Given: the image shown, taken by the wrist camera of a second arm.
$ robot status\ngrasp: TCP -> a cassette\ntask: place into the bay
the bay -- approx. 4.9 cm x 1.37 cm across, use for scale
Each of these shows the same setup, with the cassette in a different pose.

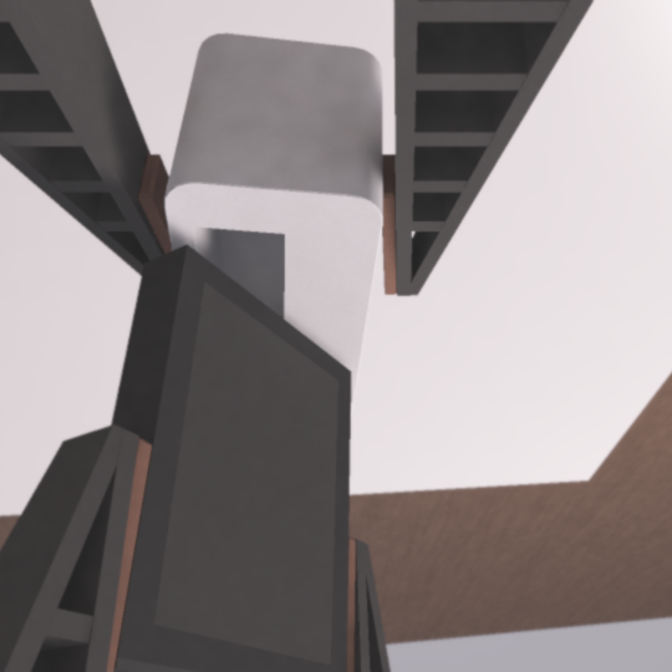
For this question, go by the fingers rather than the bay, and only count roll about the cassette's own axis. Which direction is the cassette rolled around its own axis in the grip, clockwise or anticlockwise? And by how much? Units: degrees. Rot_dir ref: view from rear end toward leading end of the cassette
0.0°
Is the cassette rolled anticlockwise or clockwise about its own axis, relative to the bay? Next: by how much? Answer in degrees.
37.5° anticlockwise
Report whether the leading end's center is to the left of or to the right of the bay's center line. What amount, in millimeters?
2.4 mm right
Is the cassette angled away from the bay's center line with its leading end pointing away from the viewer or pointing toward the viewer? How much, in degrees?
2.3° toward
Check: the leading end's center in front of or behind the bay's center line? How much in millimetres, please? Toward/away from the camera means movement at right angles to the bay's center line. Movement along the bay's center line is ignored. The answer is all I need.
4.0 mm in front
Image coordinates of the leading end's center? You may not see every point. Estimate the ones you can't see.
[260, 319]
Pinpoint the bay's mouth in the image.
[245, 325]

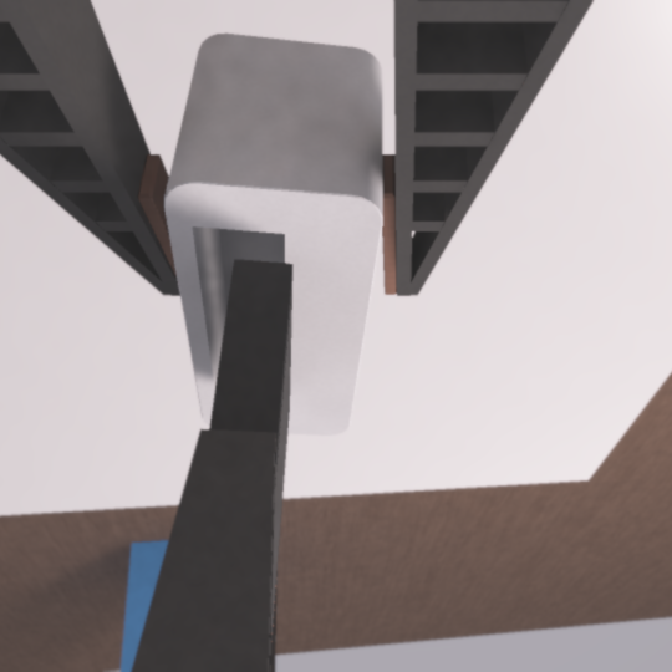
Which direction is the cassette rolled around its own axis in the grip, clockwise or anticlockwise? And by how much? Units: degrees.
0.0°
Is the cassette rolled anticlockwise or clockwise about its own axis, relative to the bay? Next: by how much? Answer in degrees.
0.0°
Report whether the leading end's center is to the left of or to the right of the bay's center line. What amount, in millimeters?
3.9 mm right
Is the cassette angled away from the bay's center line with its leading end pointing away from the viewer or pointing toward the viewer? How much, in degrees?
0.0°
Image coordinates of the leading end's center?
[266, 340]
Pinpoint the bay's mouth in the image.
[245, 325]

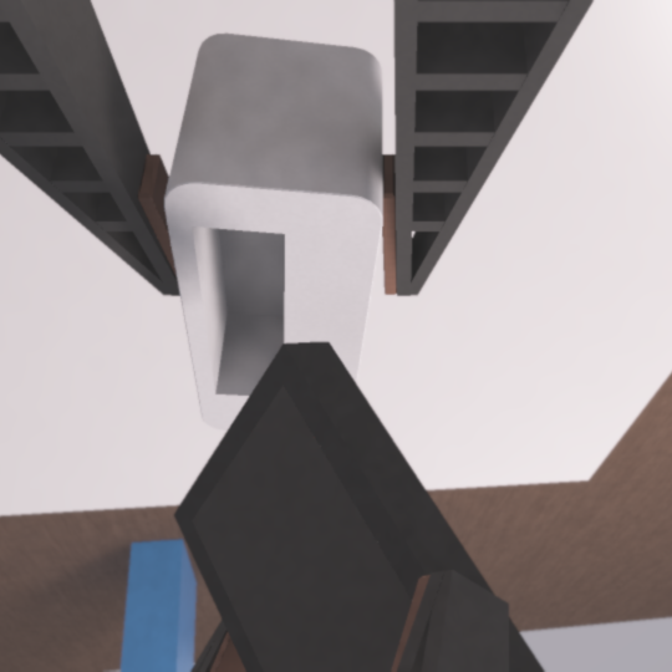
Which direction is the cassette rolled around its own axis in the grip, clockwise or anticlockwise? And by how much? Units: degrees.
9.5° clockwise
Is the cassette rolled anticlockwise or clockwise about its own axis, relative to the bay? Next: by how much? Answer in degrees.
28.9° clockwise
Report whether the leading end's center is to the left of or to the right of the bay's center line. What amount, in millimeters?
1.9 mm right
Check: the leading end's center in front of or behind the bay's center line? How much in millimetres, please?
2.6 mm behind
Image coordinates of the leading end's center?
[243, 429]
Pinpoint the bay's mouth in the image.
[245, 325]

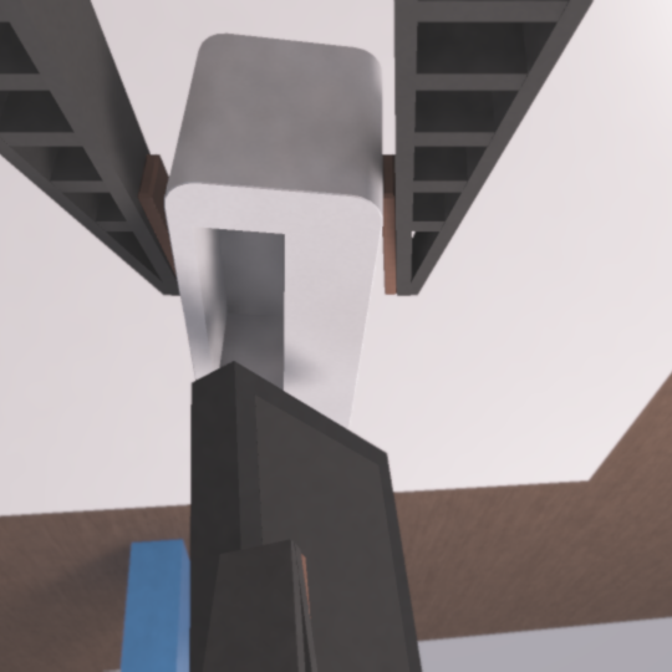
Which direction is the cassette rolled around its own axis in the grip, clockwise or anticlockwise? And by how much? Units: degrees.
21.3° anticlockwise
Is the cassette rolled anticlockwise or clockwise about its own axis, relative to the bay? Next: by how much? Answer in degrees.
38.4° anticlockwise
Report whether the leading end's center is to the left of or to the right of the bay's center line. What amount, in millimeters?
11.0 mm right
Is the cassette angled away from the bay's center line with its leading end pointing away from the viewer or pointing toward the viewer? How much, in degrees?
1.8° away
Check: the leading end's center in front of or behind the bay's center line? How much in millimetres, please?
6.5 mm behind
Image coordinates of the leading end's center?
[300, 417]
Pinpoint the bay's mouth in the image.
[245, 325]

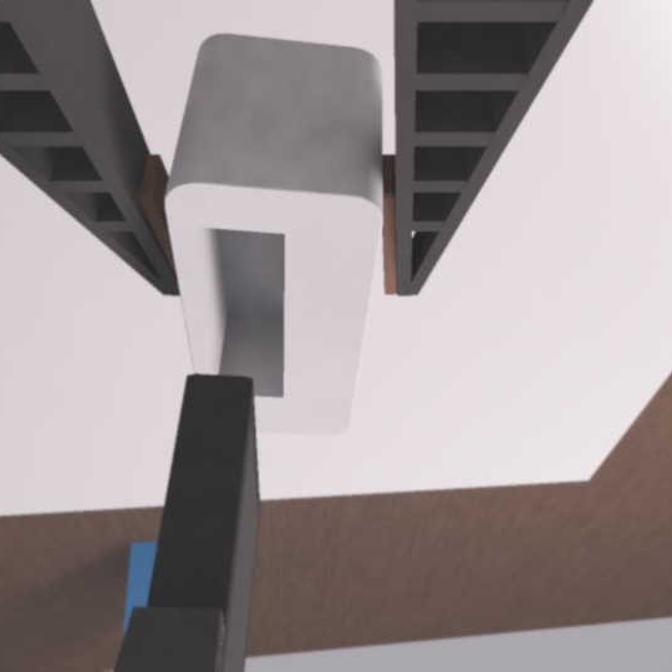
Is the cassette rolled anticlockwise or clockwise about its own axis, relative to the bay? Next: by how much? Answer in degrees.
0.0°
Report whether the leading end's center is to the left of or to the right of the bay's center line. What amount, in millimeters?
0.0 mm
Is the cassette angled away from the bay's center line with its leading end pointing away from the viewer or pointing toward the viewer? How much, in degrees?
0.0°
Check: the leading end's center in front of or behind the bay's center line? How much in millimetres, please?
0.0 mm
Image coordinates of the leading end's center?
[230, 445]
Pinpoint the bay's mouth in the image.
[245, 325]

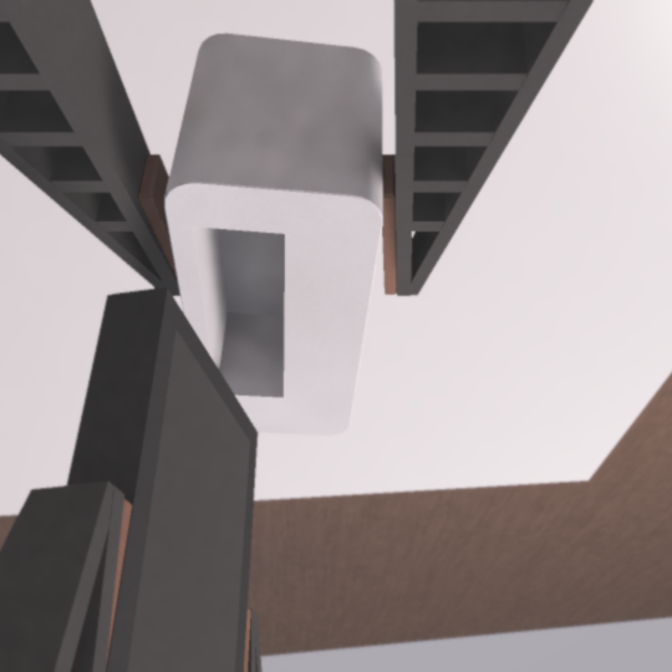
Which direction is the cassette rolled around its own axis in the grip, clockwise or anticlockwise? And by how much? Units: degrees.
0.0°
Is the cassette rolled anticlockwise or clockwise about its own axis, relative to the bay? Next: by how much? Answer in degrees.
14.9° anticlockwise
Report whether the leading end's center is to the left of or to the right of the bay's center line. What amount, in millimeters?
7.3 mm left
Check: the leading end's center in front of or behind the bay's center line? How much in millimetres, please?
1.1 mm in front
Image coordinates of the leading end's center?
[194, 369]
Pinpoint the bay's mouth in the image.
[245, 325]

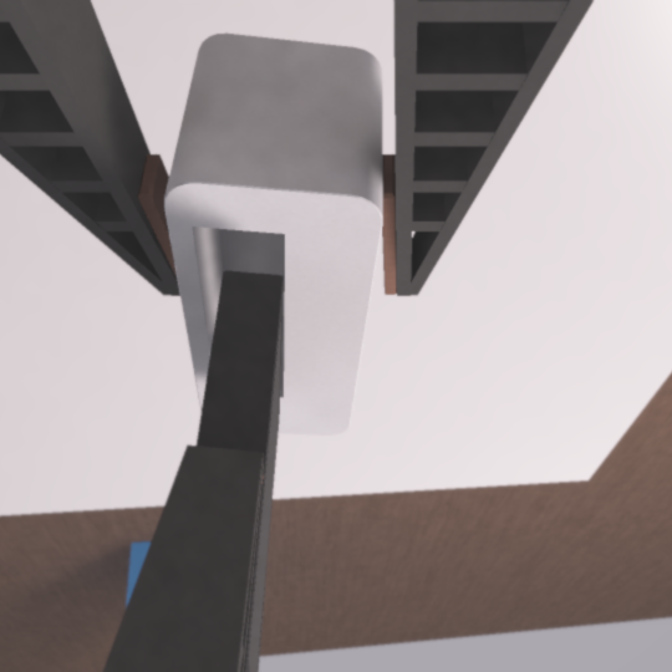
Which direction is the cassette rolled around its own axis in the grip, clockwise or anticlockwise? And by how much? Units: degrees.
0.0°
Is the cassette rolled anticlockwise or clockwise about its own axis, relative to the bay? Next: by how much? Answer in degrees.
0.7° clockwise
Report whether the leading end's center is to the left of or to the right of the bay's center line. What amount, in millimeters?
2.3 mm right
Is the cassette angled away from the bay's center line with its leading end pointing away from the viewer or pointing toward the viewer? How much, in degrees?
0.0°
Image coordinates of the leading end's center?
[255, 351]
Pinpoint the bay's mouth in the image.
[245, 325]

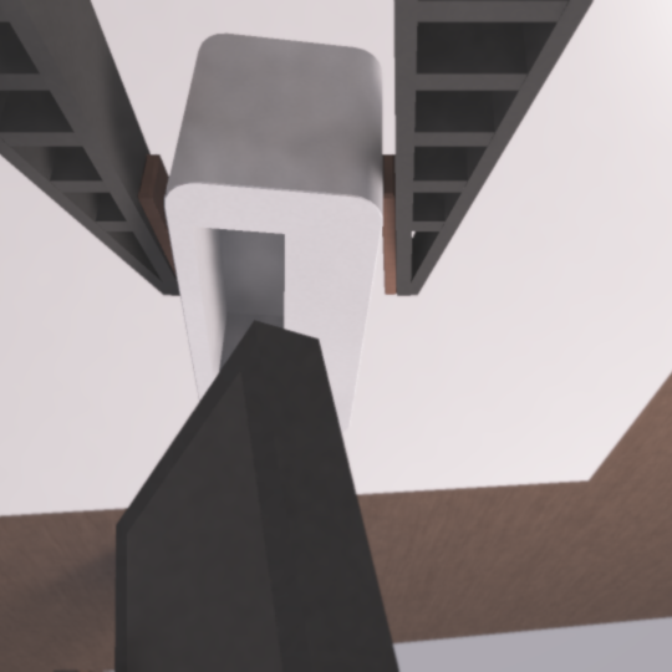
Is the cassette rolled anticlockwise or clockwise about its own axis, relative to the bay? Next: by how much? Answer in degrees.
28.5° clockwise
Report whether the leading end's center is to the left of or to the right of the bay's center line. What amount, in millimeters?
3.3 mm left
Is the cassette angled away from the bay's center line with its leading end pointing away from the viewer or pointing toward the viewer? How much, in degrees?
11.5° away
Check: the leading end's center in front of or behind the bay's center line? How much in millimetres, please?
16.5 mm in front
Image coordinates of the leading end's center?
[208, 434]
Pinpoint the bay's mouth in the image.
[245, 325]
